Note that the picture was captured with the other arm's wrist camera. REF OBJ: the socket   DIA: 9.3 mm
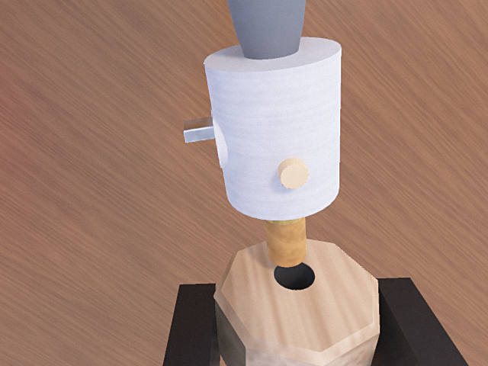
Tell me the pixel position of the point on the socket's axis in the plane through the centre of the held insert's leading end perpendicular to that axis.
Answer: (295, 259)

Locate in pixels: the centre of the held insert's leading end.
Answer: (287, 254)

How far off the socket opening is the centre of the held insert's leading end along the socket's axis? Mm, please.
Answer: 4.8 mm

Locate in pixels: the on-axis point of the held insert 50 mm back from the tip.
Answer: (268, 21)

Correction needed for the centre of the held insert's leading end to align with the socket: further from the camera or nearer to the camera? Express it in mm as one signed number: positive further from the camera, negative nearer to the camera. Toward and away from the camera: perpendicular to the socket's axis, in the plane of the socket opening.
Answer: -1.5

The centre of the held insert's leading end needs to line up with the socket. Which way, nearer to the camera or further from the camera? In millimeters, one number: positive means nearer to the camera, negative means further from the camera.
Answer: 1.5

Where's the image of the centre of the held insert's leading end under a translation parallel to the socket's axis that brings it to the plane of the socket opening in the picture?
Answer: (286, 269)

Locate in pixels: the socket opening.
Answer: (294, 274)

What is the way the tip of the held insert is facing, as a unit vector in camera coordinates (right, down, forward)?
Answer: [0.12, 0.85, 0.52]

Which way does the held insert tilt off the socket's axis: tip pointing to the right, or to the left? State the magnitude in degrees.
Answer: right, 6°

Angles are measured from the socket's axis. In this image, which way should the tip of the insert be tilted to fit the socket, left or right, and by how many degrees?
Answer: Left, 6 degrees

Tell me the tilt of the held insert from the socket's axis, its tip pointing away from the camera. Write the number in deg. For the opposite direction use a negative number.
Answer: 1
